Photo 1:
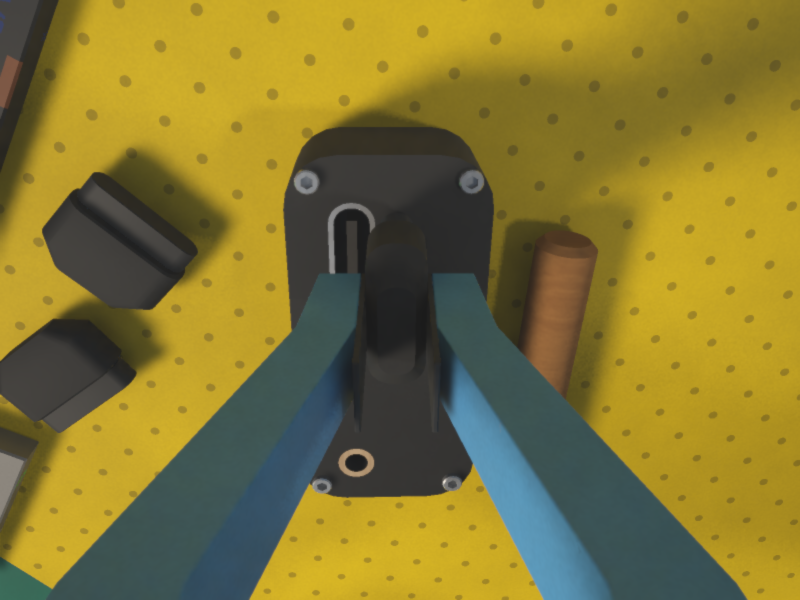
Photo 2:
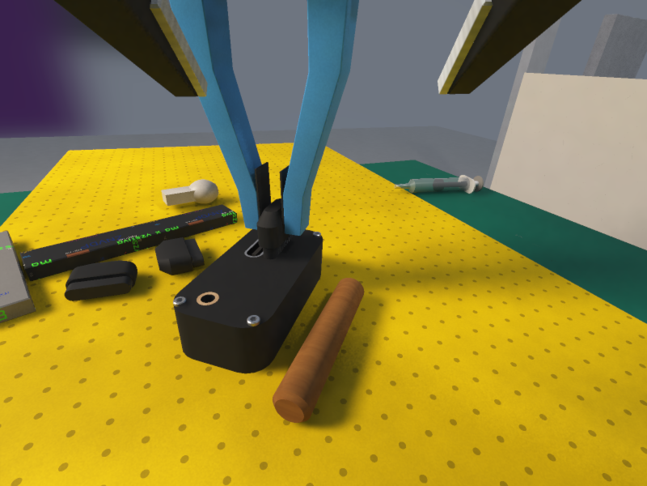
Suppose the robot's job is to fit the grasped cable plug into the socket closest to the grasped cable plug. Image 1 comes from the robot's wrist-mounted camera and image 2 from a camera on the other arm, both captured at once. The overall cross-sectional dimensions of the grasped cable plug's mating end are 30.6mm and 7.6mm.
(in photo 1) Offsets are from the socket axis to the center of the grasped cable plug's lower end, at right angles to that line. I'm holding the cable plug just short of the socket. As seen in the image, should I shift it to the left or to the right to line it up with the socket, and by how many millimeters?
To the left, 10.0 mm

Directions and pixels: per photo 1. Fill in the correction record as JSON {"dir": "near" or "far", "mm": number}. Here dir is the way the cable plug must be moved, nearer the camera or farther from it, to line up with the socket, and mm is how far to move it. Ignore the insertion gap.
{"dir": "near", "mm": 0.7}

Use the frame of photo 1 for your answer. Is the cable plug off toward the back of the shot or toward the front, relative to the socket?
Toward the back

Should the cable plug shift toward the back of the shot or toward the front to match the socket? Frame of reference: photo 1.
Toward the front

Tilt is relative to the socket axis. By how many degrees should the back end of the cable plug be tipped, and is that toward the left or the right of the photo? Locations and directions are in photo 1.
2°, toward the right.

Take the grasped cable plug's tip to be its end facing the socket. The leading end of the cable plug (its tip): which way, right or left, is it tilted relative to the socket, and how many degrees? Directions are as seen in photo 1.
Right, 2°
